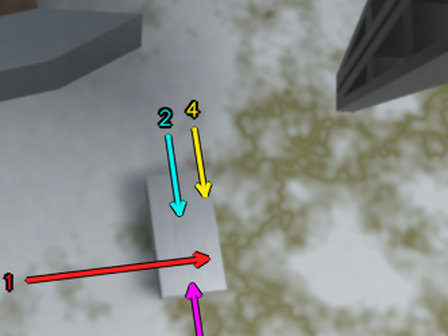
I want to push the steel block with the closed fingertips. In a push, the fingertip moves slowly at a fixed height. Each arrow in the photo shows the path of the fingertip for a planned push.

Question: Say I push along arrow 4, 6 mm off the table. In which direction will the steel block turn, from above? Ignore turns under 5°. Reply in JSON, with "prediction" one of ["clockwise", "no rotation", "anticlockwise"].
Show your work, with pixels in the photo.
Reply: The push goes from [194, 129] to [205, 195].
In the photo, it goes mostly down.
The center of mass is at [183, 236].
The push's line passes right of the center of mass.
Pushing down, right of the center of mass, turns it clockwise.
Answer: {"prediction": "clockwise"}
